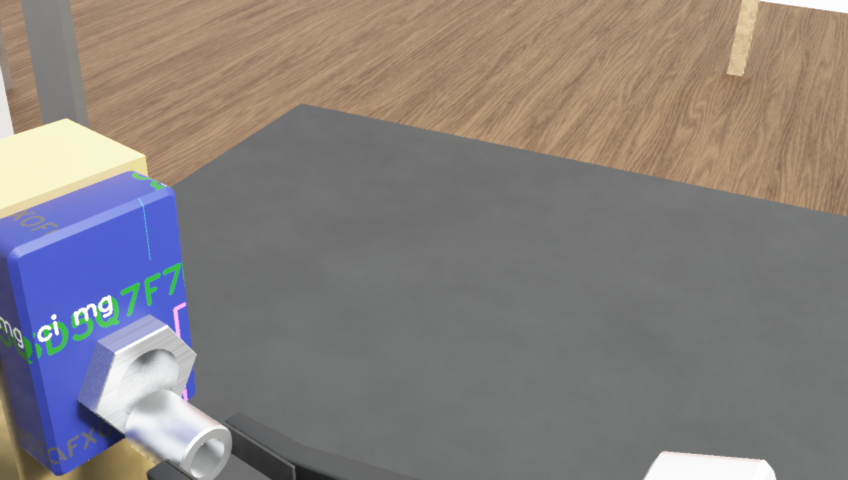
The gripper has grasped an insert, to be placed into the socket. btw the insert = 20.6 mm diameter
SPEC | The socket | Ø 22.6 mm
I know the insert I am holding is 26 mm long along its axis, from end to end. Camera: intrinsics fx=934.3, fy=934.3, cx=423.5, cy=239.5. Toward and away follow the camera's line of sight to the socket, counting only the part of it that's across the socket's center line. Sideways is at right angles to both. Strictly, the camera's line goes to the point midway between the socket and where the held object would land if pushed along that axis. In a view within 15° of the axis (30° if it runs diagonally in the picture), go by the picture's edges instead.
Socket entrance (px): (148, 382)
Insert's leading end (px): (152, 419)
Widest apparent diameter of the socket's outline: 76 px
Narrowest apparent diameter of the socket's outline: 49 px
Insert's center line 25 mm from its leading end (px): (204, 455)
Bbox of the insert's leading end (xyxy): [125, 389, 178, 449]
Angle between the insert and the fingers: 2.1°

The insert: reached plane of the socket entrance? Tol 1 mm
Yes
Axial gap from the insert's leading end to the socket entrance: 0.2 mm
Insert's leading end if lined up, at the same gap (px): (149, 382)
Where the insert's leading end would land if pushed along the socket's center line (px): (152, 419)

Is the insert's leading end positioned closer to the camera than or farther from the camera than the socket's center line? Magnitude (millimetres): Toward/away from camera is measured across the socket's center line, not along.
Farther, 11.7 mm

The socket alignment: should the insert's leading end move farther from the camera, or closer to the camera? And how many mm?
Closer, 11.7 mm

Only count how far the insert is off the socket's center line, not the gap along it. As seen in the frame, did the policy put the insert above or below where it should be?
Below

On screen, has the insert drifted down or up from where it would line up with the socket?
Down
